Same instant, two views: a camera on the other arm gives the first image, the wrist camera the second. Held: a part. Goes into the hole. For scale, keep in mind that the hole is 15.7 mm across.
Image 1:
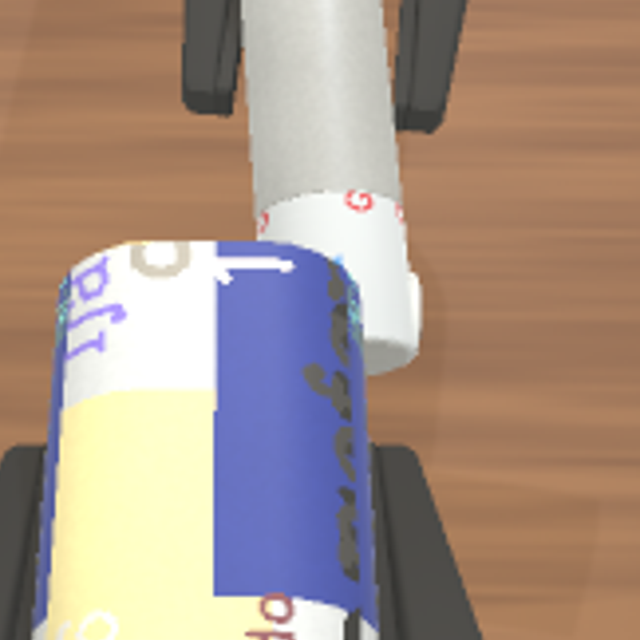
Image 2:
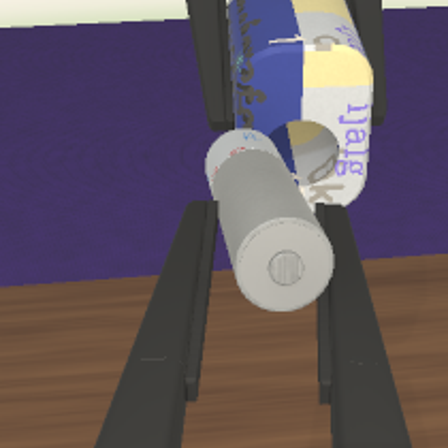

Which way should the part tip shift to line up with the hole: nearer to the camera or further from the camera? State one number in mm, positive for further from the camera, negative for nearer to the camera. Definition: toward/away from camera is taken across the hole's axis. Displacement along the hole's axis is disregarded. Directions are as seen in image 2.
1.8
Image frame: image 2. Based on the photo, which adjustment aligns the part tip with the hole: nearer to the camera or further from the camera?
further
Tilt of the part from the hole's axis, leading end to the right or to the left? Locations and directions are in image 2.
left
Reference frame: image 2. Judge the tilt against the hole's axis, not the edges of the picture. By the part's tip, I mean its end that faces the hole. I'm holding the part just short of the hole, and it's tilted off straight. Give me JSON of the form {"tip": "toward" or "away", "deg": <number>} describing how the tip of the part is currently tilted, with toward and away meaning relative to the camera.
{"tip": "away", "deg": 17}
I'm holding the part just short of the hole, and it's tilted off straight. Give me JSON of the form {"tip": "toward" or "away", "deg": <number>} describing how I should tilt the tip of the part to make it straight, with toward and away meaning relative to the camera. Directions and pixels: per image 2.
{"tip": "toward", "deg": 17}
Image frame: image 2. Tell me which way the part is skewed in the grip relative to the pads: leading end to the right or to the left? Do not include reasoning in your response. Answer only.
left
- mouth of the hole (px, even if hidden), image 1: [219, 386]
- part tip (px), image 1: [341, 362]
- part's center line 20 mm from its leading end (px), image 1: [324, 166]
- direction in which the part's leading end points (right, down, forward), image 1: [0.06, 0.94, -0.35]
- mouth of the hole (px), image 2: [299, 154]
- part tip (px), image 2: [242, 163]
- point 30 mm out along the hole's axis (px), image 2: [320, 252]
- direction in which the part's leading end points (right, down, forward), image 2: [-0.17, -0.21, 0.96]
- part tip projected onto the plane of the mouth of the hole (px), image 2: [241, 156]
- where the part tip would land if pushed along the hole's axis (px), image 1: [342, 385]
